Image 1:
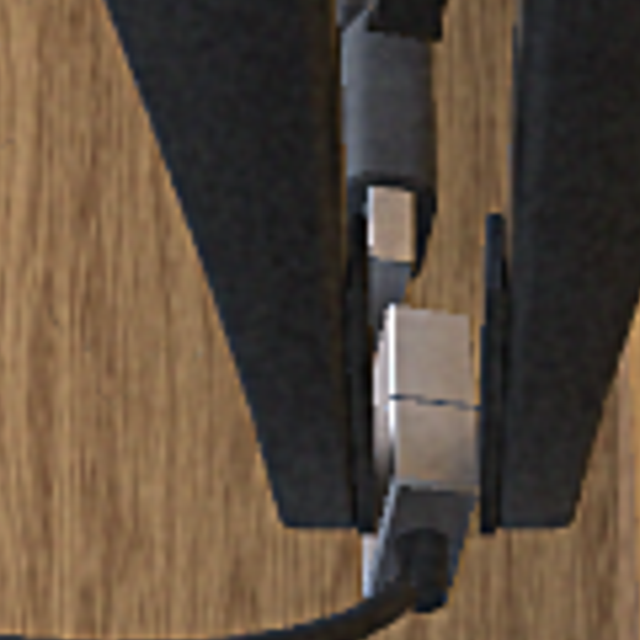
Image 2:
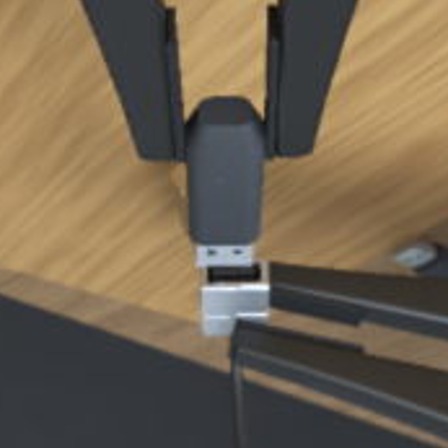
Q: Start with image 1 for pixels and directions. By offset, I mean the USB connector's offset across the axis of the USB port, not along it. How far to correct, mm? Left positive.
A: -3.1 mm
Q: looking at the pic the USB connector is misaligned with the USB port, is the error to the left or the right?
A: to the left
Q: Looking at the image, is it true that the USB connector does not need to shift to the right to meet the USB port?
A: No
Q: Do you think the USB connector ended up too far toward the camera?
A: No
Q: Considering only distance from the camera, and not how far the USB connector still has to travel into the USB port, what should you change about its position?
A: Move it closer to the camera
